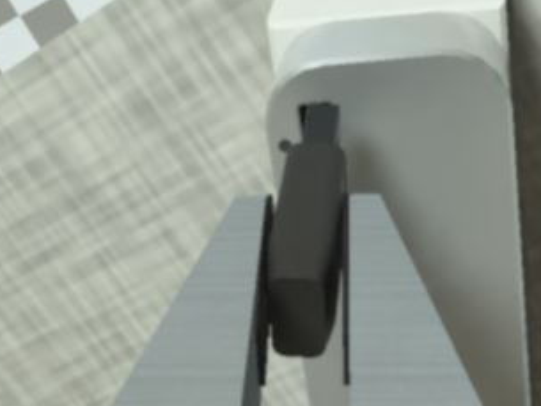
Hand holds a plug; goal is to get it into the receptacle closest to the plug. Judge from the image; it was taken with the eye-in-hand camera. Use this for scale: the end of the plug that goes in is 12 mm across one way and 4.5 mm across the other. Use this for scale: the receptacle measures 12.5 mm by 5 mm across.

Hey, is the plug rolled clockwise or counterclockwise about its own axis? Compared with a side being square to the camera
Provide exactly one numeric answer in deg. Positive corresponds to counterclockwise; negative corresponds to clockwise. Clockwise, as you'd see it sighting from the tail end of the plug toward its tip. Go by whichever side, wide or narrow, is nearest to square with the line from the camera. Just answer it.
9

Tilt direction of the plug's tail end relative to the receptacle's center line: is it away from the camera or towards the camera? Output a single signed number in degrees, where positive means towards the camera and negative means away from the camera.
-9

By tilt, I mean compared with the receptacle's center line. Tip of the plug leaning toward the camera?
Yes

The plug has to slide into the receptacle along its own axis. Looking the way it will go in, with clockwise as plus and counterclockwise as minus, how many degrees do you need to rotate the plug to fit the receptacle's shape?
-6°

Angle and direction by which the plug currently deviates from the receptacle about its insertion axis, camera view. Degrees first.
6° clockwise

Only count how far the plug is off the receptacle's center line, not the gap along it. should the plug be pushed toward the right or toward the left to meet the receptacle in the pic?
toward the left

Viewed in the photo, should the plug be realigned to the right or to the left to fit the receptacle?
Left

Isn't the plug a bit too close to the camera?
Yes

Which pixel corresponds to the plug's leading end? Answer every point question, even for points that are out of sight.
(325, 139)

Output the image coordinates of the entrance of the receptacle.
(319, 142)

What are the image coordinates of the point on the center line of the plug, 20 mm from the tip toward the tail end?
(312, 222)

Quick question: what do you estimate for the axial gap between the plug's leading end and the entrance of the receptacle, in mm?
7.4

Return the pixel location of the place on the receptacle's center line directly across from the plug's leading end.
(315, 162)

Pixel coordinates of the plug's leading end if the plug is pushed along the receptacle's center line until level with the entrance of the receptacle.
(328, 119)
